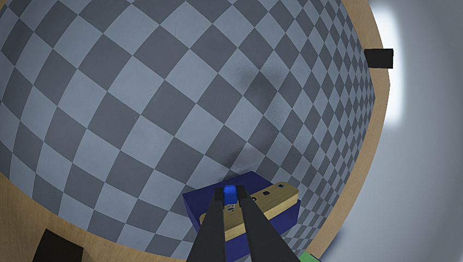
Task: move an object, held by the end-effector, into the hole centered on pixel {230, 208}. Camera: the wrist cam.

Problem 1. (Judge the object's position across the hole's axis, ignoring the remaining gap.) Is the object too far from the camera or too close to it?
Too close to the camera, by 13 mm.

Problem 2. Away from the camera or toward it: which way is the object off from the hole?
toward

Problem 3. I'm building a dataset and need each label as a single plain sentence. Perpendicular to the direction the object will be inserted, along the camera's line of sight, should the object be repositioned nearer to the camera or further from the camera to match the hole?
It should be repositioned further from the camera.
